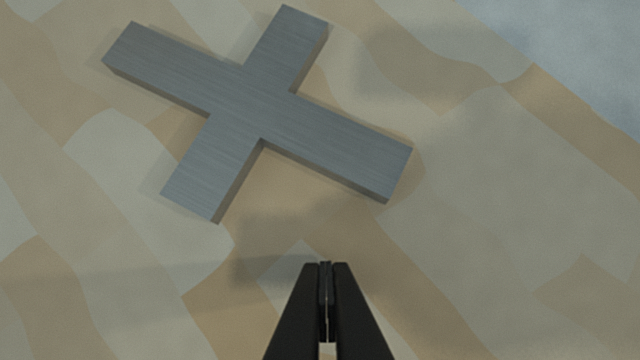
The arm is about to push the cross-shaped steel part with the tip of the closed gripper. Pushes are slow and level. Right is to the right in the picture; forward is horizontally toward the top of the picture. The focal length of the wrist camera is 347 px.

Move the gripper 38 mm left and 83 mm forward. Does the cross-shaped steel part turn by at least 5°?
No.

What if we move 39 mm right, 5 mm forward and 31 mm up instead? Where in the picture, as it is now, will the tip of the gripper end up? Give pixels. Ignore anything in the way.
(459, 257)

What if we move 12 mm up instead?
(325, 276)

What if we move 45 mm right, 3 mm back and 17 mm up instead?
(465, 286)
